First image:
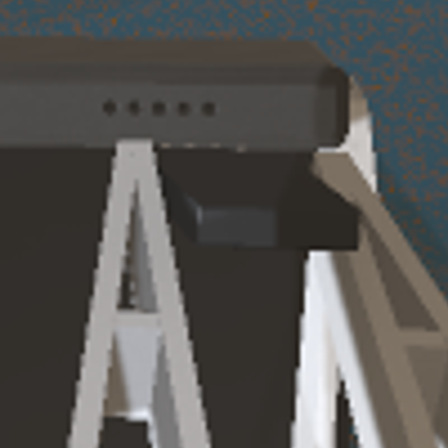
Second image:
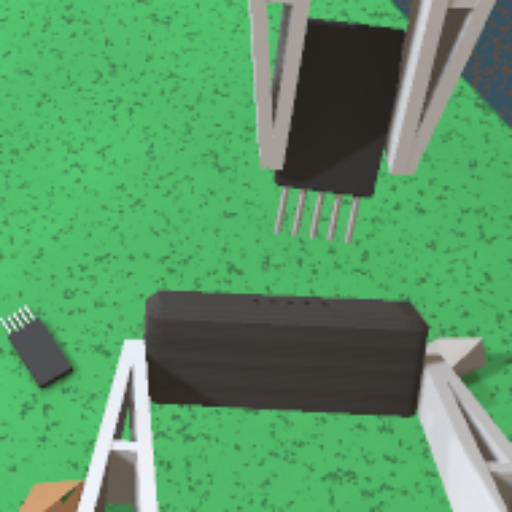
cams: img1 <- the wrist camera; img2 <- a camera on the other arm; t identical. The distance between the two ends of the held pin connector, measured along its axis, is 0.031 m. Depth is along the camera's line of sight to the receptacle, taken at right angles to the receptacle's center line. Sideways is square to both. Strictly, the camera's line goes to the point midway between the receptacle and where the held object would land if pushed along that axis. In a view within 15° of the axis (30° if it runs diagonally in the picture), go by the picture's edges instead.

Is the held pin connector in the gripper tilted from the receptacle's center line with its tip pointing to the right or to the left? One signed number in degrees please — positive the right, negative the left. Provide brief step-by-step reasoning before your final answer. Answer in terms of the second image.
Tip at (312,237)
30 mm back along its center line: (354,34)
If it were straight, that would be at (335,34)
The difference has a component of 19.6 px to the right
At about 7.53 px/mm, that's 19.6 / 7.53 = 2.6 mm
Its tail end leans asin(2.6 / 30) = 5° that way, so its tip points to the left
=> -5
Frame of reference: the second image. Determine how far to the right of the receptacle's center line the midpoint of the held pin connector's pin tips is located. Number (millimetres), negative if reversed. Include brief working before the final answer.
Tip at (312,237), receptacle at (292,302)
Gap along the axis ≈ 11.0 mm
Pushed straight in, it lands at (304,306)
Its miss has a component of 12.3 px to the right
Scale that way ≈ 6.92 px/mm
Offset = 12.3 / 6.92 = 1.8 mm
=> +1.8
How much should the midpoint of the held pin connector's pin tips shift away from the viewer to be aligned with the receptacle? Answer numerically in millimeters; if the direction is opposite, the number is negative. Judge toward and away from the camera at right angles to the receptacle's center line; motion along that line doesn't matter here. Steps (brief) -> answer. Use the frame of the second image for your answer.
The second image: tip at (312,237), receptacle at (292,302)
The first image: tip at (189,149), receptacle at (160,108)
Let g be the gap along the axis, d the offset away from the second image's camera, and s the offset to the right in the second image
s ≈ 1.8 mm
In the second image it looks 9.8 mm out along the axis: 0.93 g + 0.37 d = 9.8
In the first image it looks 4.8 mm out along the axis: 0.26 g - 0.72 d + 0.64 s = 4.8
Solving: g = 11.0 mm, d = -1.1 mm
=> +1.1
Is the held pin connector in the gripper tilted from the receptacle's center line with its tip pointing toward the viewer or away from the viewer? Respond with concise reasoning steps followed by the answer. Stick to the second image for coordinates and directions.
If it were straight, the held pin connector would be seen about 71° from end-on
It's seen about 74° from end-on
Its tail end leans 74 - 71 = 3° away from the viewer, so its tip points toward the viewer
=> toward
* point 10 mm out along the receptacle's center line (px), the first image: (173,131)
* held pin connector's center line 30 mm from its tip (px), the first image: (275,225)
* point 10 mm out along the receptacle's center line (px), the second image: (299,240)
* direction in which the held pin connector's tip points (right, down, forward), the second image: [-0.10, 0.94, 0.32]
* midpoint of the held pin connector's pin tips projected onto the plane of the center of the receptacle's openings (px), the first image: (174,123)
